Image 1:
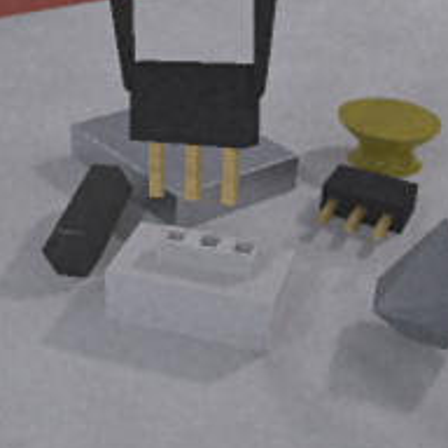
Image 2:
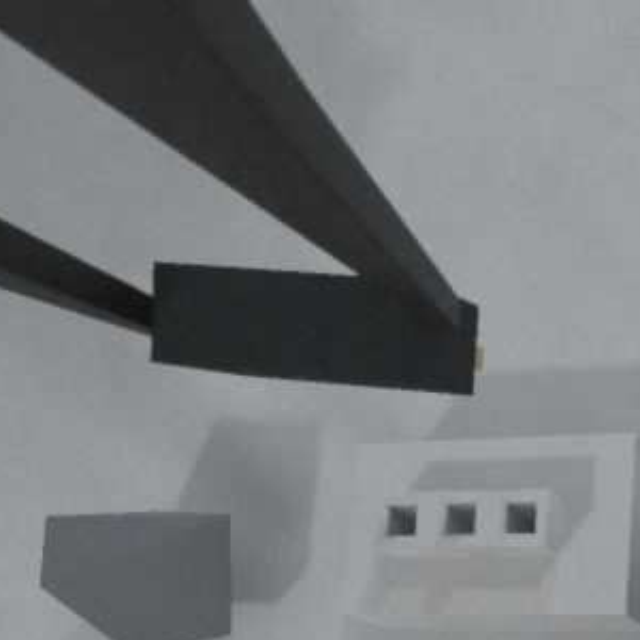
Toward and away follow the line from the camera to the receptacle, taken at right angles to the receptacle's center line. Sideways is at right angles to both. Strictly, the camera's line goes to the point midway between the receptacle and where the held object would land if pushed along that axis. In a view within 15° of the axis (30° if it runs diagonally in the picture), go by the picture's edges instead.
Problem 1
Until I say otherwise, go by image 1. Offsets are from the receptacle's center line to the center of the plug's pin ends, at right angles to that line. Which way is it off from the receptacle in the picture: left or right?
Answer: Left

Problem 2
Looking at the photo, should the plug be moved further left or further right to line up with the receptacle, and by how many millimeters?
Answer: Further right, 5.9 mm

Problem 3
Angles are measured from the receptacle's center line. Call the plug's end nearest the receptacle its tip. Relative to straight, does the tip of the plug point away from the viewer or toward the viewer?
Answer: toward

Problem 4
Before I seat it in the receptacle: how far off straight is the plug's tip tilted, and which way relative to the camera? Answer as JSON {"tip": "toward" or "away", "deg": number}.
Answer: {"tip": "toward", "deg": 19}

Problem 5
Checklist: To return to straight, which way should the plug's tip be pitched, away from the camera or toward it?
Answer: The tip should be pitched 19° away from the camera.

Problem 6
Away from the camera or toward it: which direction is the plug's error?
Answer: Toward the camera.

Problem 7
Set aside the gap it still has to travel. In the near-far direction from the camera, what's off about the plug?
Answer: It's too near the camera.

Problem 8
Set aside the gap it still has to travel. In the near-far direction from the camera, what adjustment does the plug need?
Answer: Move it farther from the camera.
